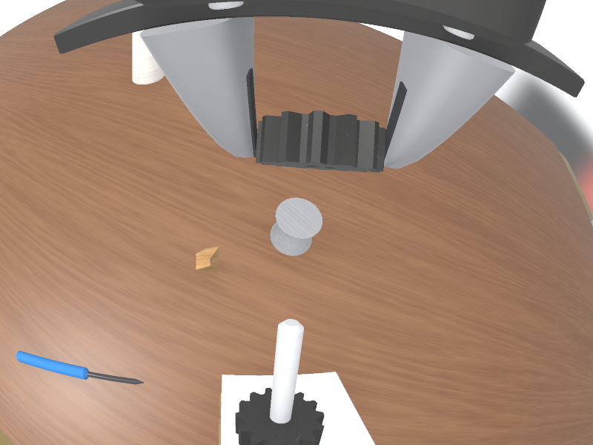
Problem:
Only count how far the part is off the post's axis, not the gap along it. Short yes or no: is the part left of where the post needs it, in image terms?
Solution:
No
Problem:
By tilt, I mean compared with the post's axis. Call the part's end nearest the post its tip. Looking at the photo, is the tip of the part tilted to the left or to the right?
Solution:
To the right.
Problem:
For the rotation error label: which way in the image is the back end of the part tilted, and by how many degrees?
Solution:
Left, 2°
